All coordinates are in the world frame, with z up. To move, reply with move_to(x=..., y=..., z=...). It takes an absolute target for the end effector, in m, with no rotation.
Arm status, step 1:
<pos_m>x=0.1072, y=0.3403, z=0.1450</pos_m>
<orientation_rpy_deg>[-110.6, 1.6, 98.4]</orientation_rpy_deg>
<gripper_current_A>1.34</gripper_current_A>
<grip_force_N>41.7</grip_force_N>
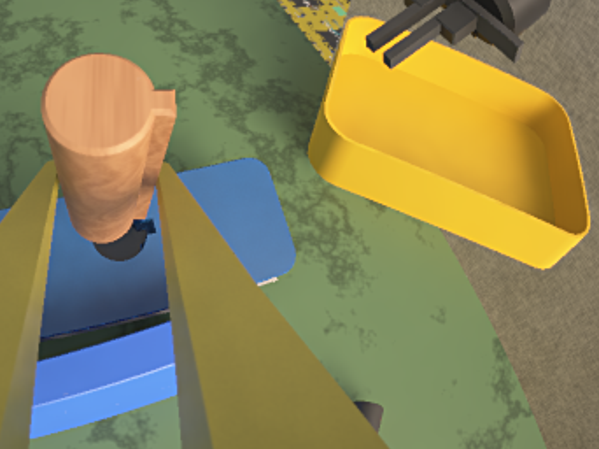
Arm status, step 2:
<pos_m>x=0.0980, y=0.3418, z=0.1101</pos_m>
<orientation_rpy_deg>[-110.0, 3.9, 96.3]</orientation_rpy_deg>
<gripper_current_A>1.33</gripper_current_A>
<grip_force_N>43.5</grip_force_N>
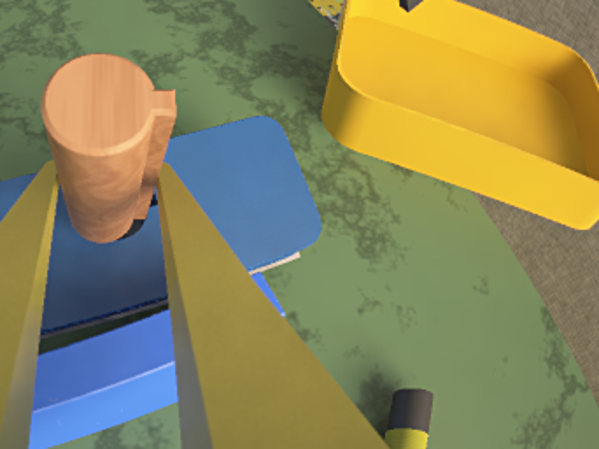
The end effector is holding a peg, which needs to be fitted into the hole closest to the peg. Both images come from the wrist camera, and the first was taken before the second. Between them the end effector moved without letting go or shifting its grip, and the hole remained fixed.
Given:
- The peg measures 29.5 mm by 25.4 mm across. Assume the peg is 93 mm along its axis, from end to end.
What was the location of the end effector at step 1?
x=0.1072, y=0.3403, z=0.1450
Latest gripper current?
1.33 A
